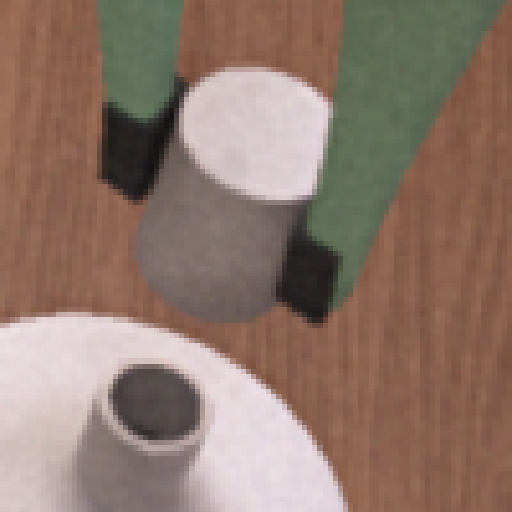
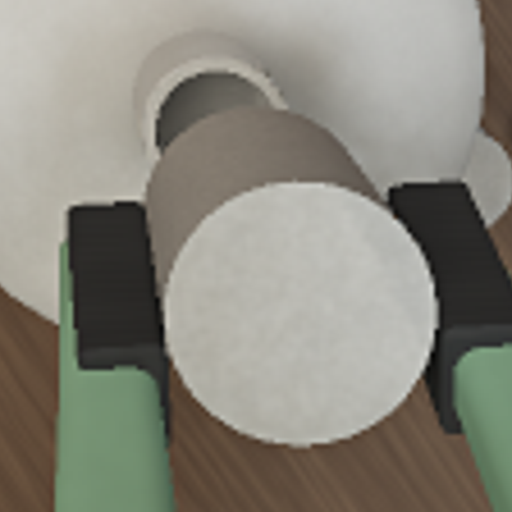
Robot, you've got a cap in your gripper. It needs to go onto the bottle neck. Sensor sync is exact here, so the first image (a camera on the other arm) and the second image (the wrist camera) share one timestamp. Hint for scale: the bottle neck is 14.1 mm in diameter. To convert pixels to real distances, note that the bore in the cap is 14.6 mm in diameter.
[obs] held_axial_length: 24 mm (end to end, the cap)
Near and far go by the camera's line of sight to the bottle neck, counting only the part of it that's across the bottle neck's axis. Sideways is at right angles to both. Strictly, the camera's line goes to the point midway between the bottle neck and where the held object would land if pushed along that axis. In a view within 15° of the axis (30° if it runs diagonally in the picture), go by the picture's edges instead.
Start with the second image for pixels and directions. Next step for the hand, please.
It's lined up and straight, so guide it straight on.
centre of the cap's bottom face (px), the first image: x=212, y=259
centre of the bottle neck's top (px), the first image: x=155, y=402
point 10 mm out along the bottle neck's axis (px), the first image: x=173, y=357
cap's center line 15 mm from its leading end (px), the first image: x=244, y=180
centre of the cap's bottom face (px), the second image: x=255, y=217
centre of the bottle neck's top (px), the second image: x=216, y=131
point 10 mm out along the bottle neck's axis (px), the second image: x=227, y=156
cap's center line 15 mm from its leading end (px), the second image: x=281, y=275
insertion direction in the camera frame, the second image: [0.05, -0.09, 0.99]
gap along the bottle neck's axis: 0.030 m
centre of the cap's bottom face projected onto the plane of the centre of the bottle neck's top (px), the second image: x=216, y=131
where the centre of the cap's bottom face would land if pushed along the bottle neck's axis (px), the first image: x=155, y=402
